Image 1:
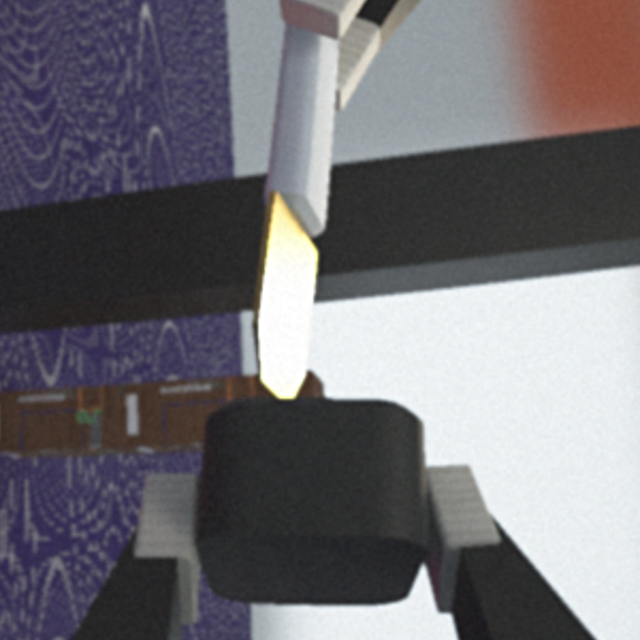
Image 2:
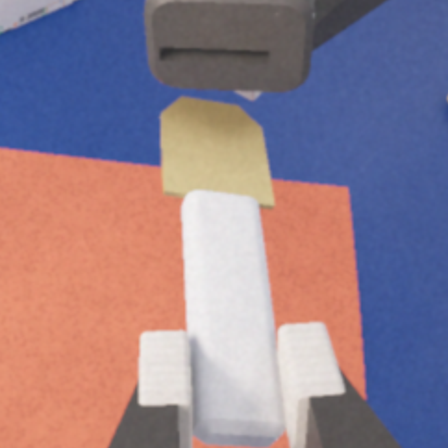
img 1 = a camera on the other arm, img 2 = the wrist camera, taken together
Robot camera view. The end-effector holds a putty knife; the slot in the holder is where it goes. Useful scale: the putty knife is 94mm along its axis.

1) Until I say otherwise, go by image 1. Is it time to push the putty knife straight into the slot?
Not yet. Tilt the putty knife's rear end 4.0° left and 8.6° away from the camera, pivoting on its tip. Twist it 15.6° counterclockwise, as seen from its rear end. Shift the putty knife 0.49 cm right. Then guide it straight in.

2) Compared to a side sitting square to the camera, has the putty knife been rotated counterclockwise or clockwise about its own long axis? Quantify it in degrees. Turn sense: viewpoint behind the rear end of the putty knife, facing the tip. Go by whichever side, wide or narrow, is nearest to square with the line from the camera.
20.6° clockwise

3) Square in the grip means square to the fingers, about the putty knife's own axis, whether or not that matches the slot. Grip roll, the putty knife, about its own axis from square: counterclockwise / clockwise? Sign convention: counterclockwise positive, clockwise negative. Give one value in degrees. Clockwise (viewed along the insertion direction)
-15.1
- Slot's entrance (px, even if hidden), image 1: (299, 455)
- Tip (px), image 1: (274, 392)
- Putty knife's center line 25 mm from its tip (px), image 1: (288, 268)
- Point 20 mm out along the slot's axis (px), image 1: (302, 355)
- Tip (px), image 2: (209, 102)
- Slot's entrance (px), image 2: (213, 56)
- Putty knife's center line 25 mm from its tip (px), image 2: (216, 170)
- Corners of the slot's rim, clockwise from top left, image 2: (158, 47), (269, 51), (268, 65), (159, 60)
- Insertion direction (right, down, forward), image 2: [0.16, -0.70, 0.70]
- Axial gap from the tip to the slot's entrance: 1.23 cm
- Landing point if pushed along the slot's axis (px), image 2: (213, 69)
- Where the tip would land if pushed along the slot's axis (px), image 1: (271, 455)
